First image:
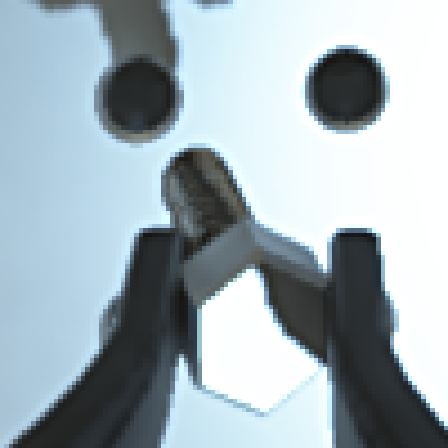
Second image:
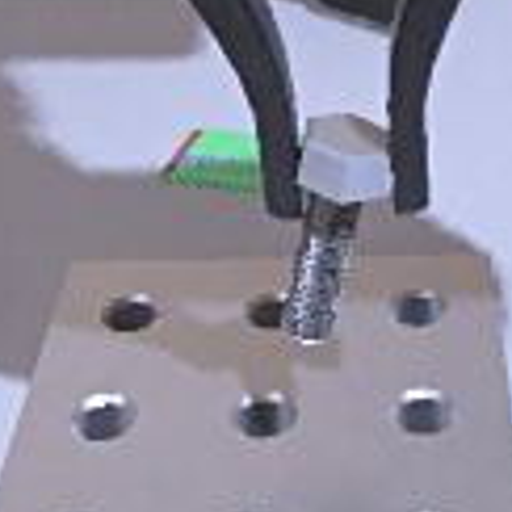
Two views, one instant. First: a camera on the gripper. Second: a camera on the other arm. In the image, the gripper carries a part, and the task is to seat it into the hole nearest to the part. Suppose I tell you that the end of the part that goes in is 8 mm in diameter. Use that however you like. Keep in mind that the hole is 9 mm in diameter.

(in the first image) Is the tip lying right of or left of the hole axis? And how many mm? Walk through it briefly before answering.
Tip at (194, 180), hole at (138, 99)
Gap along the axis ≈ 19.1 mm
Pushed straight in, it lands at (202, 118)
Its miss has a component of 66.3 px right
Scale that way ≈ 8.13 px/mm
Offset = 66.3 / 8.13 = 8.2 mm
=> Right, 8.2 mm

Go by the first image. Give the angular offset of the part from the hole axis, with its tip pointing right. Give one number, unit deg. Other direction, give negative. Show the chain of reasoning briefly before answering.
Tip at (194, 180)
30 mm back along its center line: (252, 309)
If it were straight, that would be at (178, 315)
The difference has a component of 72.6 px right
At about 11.16 px/mm, that's 72.6 / 11.16 = 6.5 mm
Its rear end leans asin(6.5 / 30) = 13° that way, so its tip points left
=> -13

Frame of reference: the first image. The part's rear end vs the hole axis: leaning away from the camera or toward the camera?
Toward

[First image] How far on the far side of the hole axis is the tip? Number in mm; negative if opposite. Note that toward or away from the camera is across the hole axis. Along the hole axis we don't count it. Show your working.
The first image: tip at (194, 180), hole at (138, 99)
The second image: tip at (306, 328), hole at (263, 414)
Let g be the gap along the axis, d the offset away from the first image's camera, and s the offset to the right in the first image
s ≈ 8.2 mm
In the first image it looks 6.6 mm out along the axis: 0.33 g + 0.94 d - 0.06 s = 6.6
In the second image it looks 12.2 mm out along the axis: 0.76 g - 0.62 d - 0.21 s = 12.2
Solving: g = 19.0 mm, d = 0.9 mm
=> 0.9
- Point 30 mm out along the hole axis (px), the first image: (112, 200)
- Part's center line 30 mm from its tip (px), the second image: (343, 162)
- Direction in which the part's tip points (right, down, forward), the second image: [-0.20, 0.87, 0.46]
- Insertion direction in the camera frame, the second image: [0.02, 0.89, 0.46]
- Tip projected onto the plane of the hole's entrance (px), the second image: (311, 424)

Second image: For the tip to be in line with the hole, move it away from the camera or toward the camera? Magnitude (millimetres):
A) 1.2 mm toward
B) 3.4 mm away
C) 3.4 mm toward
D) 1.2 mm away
B
